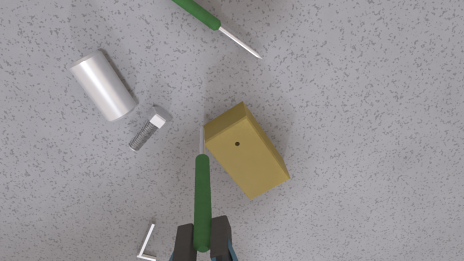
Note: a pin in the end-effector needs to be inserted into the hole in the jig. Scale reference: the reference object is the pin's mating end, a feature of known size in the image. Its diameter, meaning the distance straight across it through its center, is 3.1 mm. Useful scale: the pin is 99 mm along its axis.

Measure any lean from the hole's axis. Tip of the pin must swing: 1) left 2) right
2
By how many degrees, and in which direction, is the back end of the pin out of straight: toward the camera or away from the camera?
3°, away from the camera
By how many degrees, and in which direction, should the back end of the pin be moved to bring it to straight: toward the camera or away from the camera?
3°, toward the camera
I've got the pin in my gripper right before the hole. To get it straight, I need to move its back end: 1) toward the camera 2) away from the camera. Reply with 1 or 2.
1
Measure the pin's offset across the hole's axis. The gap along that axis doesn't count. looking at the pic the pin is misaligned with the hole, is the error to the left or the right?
to the left
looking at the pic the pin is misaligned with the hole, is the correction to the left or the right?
to the right
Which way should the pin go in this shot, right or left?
It should go right.
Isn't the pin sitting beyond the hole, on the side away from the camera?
No
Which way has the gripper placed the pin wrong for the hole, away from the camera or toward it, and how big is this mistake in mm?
Toward the camera, 17.8 mm.
